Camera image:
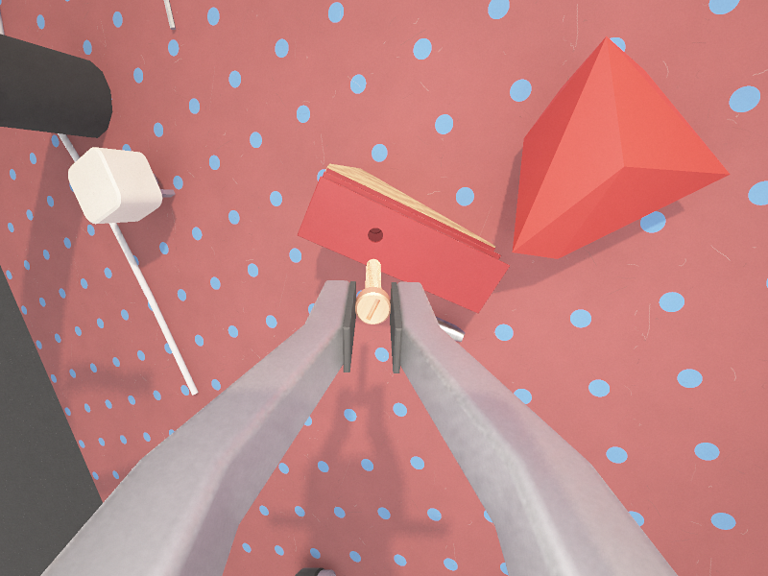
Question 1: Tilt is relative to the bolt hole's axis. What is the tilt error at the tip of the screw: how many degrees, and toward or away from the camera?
3° away from the camera
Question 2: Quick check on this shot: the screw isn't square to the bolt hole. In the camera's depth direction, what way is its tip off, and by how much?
Away from the camera, 3°
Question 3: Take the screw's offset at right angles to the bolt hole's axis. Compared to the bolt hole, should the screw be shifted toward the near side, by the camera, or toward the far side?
Toward the near side, 4.7 mm.
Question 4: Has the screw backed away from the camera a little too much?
Yes
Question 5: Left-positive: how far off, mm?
0.9 mm
